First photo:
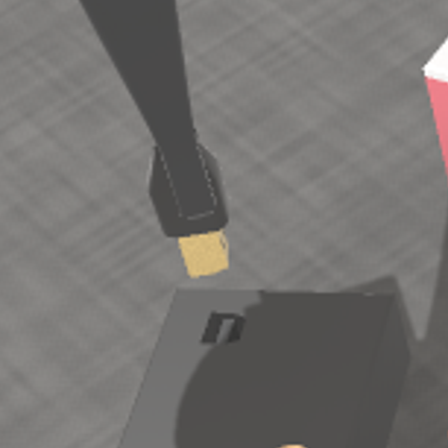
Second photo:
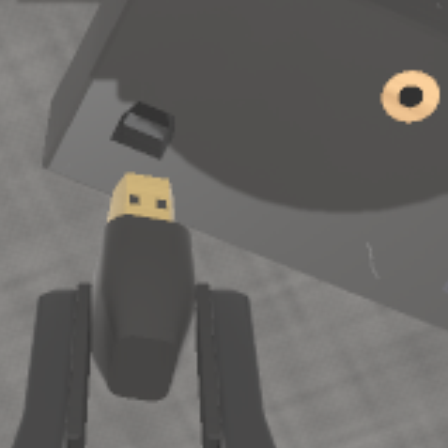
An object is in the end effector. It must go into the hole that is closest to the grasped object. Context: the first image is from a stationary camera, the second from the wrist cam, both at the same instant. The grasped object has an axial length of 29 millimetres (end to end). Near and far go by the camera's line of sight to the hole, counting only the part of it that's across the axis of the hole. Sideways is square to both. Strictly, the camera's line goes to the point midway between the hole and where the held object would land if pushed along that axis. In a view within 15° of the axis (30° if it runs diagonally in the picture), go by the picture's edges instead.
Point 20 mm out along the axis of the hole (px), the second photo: [146, 215]
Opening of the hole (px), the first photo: [224, 328]
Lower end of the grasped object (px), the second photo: [142, 198]
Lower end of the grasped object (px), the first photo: [209, 260]
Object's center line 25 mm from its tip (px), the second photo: [142, 339]
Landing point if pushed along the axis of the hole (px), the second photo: [142, 121]
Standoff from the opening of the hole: 18 mm
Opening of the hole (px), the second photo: [146, 129]
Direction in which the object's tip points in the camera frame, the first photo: [0.10, 0.74, 0.67]

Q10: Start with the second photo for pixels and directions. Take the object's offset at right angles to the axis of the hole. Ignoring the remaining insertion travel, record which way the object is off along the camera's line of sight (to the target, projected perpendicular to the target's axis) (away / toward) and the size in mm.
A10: Toward, 1 mm

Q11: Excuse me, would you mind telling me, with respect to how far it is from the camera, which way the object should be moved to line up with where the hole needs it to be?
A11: Farther from the camera
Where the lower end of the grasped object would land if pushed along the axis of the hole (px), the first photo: [230, 324]

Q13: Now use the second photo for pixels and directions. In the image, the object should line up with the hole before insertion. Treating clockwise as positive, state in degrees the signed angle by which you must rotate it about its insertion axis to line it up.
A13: +14°

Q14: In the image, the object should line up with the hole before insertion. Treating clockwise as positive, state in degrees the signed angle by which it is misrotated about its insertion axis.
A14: -14°
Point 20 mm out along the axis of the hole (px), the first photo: [201, 258]

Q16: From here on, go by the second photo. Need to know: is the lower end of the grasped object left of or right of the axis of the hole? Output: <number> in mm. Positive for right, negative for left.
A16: 0

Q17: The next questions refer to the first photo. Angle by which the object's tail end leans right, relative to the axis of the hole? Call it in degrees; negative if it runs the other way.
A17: 0
